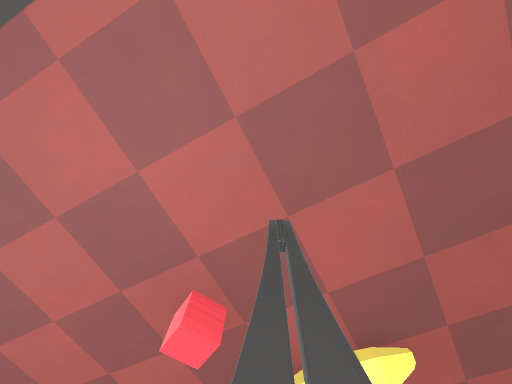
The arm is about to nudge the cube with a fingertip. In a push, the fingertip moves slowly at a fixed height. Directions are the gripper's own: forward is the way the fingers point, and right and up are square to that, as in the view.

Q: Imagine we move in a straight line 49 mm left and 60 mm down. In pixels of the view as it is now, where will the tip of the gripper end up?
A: (193, 308)

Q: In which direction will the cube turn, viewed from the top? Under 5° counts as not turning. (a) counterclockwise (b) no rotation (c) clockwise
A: a

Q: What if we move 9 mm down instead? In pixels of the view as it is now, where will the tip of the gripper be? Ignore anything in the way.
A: (278, 239)

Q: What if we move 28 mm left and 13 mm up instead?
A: (224, 199)

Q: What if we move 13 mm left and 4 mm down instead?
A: (255, 229)
